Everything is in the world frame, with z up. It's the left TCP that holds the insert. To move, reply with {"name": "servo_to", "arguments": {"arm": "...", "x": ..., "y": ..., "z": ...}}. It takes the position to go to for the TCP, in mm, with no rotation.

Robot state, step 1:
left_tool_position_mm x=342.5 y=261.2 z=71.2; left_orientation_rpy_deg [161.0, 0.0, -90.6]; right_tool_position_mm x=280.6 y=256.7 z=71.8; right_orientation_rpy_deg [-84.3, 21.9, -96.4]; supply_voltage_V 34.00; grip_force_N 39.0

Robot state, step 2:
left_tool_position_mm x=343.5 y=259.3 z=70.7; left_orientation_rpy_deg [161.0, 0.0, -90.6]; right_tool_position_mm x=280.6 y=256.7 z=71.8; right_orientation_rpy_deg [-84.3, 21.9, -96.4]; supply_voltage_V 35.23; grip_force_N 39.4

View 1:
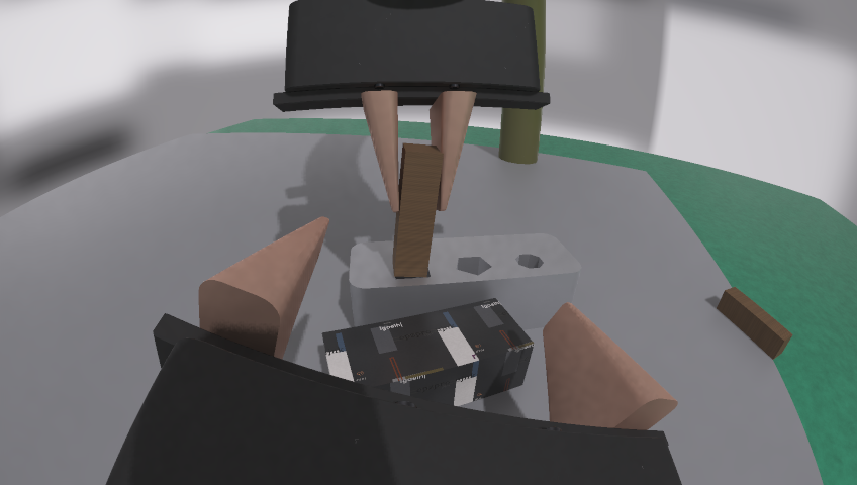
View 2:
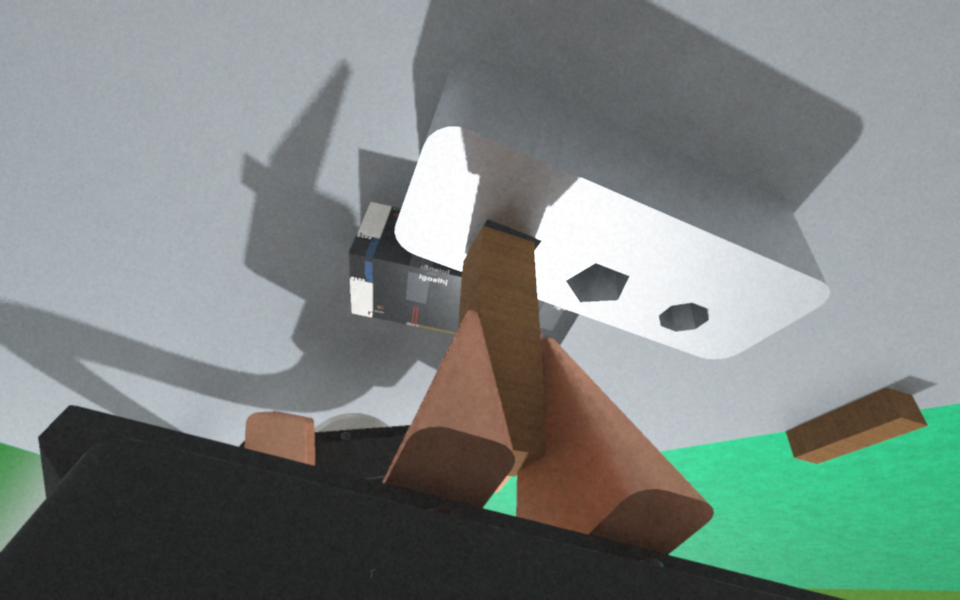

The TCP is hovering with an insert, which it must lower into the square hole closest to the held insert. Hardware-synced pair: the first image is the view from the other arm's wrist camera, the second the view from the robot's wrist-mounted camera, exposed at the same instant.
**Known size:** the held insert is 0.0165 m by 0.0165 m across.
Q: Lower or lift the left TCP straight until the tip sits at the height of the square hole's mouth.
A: {"name": "servo_to", "arguments": {"arm": "left", "x": 343.5, "y": 259.3, "z": 69.7}}
